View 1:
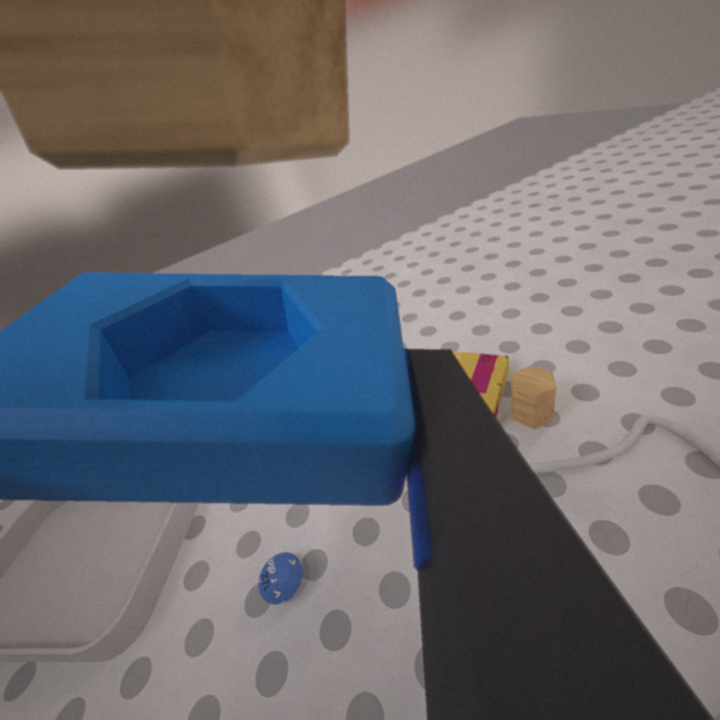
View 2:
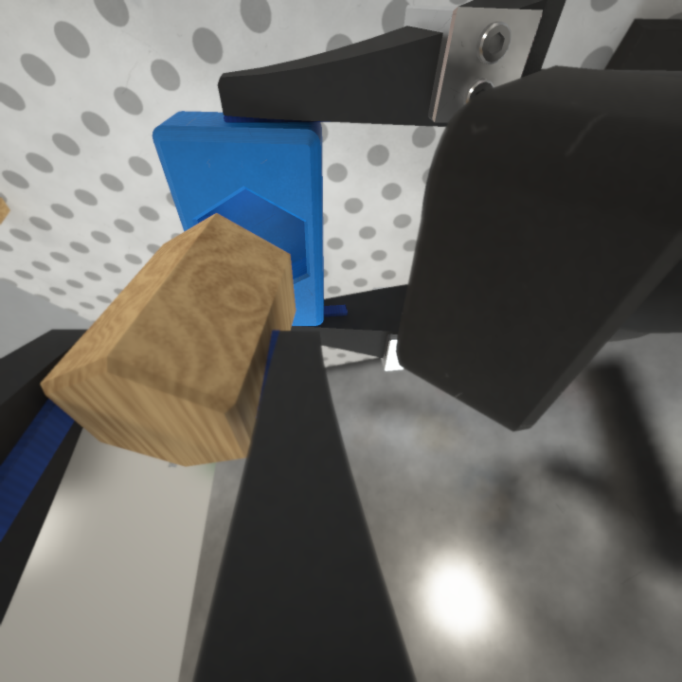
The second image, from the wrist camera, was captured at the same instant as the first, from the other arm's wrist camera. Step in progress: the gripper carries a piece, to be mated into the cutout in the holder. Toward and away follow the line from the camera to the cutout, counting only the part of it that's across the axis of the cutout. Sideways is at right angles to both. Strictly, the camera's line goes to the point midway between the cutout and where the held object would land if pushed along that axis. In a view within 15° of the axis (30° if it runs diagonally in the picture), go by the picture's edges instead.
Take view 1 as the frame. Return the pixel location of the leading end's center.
(207, 158)
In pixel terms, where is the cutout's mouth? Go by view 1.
(207, 325)
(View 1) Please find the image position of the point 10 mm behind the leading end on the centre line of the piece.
(177, 29)
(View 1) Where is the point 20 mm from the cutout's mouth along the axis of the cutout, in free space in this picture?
(155, 174)
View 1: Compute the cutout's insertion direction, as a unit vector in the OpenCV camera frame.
[-0.01, 0.77, 0.64]
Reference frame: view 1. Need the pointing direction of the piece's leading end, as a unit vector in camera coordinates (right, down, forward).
[0.02, 0.84, 0.55]
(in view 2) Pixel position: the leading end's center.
(235, 276)
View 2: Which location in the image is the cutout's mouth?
(255, 249)
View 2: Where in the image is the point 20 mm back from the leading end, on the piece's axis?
(200, 343)
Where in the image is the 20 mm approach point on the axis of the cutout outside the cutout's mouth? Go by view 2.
(241, 294)
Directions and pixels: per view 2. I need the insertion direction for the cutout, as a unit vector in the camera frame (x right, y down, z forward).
[-0.02, -0.72, 0.69]
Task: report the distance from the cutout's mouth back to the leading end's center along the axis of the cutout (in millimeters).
21.6
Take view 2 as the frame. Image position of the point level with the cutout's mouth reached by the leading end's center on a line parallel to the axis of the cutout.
(252, 229)
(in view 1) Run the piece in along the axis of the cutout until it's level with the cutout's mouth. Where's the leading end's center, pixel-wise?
(248, 327)
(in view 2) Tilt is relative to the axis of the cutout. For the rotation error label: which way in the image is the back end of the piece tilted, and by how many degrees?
Left, 5.5°
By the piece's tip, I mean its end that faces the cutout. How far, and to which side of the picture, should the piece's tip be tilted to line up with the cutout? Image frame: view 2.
5.5° to the left
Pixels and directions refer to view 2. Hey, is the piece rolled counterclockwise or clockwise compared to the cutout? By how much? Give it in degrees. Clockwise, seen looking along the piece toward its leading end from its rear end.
0.0 degrees
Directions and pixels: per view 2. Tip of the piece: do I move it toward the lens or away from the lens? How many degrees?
Away from the lens, 4.1°
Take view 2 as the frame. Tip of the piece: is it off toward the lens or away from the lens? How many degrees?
Toward the lens, 4.1°
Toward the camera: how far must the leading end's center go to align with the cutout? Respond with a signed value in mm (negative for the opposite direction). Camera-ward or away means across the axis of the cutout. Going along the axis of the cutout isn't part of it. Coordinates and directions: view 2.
-5.7
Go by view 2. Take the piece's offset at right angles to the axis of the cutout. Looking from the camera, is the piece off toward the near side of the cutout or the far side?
Near side
